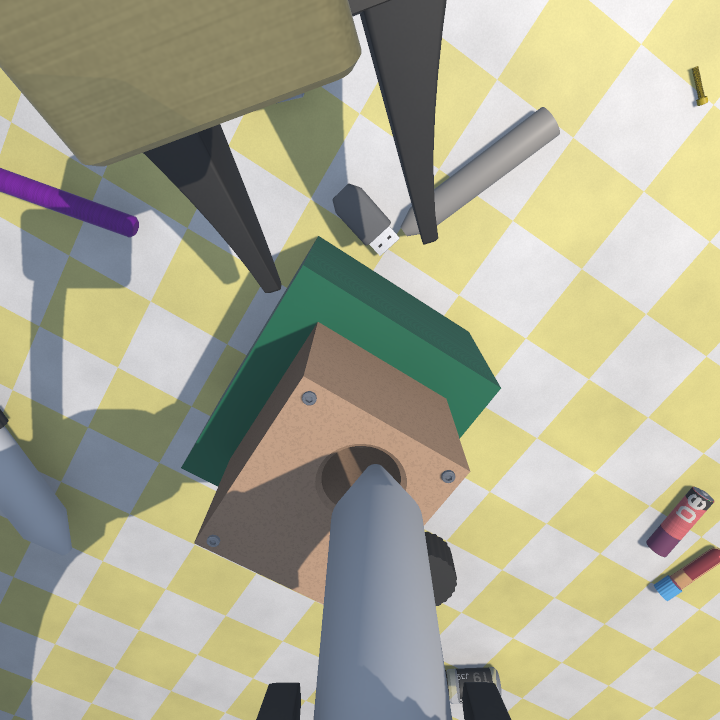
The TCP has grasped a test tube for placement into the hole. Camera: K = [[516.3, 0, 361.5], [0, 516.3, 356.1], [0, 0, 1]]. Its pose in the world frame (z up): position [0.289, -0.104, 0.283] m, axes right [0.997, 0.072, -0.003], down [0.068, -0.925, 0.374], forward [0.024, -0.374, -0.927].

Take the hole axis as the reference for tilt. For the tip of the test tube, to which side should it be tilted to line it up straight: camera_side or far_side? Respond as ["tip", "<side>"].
["tip", "far_side"]

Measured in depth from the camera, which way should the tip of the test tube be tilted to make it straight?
Away from the camera

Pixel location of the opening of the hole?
[361, 483]

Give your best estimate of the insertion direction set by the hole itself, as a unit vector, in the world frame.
[0.00, 0.00, -1.00]

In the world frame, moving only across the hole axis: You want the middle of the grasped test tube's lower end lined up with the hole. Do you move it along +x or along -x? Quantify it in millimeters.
5 mm -x

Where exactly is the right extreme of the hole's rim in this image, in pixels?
[401, 483]

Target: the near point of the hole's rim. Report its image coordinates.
[360, 449]

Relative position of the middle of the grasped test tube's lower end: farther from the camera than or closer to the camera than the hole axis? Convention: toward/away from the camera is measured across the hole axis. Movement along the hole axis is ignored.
Closer

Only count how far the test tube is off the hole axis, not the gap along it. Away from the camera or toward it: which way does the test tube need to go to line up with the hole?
away

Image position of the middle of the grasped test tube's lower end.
[375, 472]

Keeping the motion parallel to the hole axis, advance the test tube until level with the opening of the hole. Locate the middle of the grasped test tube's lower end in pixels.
[375, 470]

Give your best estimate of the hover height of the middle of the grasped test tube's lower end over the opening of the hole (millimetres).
1

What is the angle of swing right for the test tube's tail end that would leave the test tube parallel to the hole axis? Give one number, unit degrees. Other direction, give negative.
0

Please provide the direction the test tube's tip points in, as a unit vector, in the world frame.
[0.00, 0.03, -1.00]

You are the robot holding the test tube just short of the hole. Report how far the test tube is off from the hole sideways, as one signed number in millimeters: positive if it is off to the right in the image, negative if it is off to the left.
+5 mm

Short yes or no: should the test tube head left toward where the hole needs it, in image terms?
Yes
